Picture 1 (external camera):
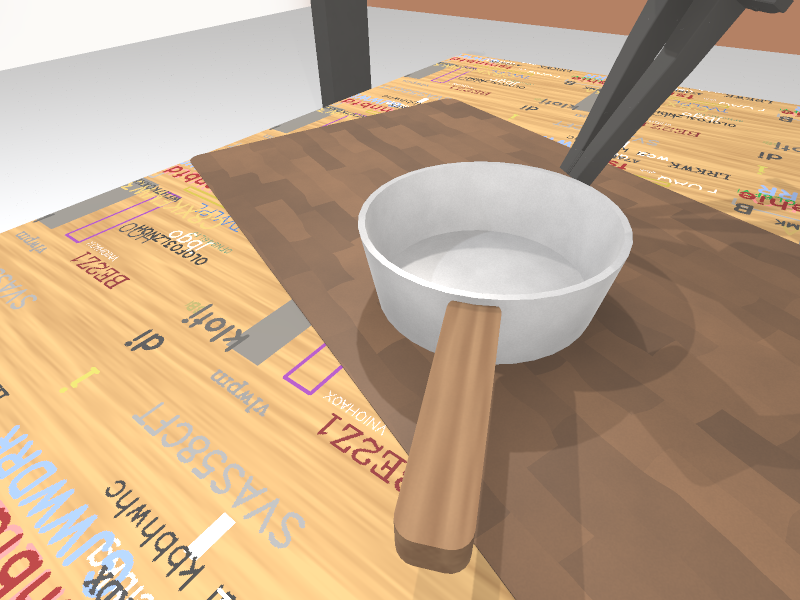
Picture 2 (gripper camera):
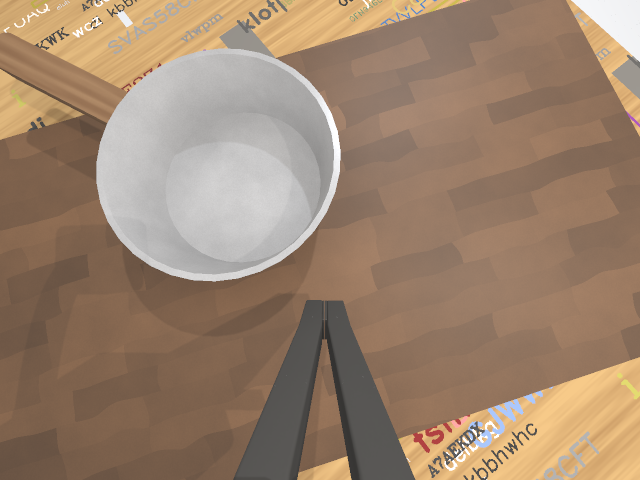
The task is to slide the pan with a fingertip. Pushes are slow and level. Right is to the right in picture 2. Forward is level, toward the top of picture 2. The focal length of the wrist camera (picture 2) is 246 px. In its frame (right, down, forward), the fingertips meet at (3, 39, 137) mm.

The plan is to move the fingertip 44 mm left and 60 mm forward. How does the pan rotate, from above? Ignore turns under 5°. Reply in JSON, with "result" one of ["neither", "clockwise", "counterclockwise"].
{"result": "neither"}
